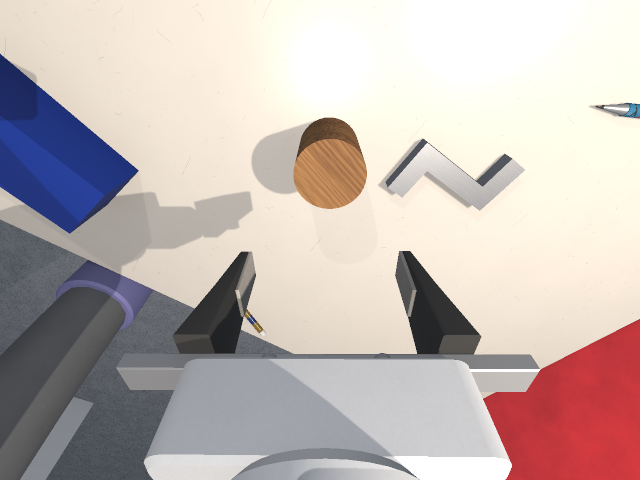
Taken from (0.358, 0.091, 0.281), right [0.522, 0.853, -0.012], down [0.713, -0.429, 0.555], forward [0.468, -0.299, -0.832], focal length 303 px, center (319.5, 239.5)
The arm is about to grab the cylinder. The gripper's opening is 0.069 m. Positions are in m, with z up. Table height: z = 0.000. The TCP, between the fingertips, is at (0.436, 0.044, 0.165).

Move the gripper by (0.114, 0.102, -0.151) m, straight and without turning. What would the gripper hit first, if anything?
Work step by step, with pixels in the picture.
Path of the gripper's tip: (325, 263) to (474, 204)
Height above the table: 0.165 m to 0.013 m
Nothing is in the way.
Answer: Nothing
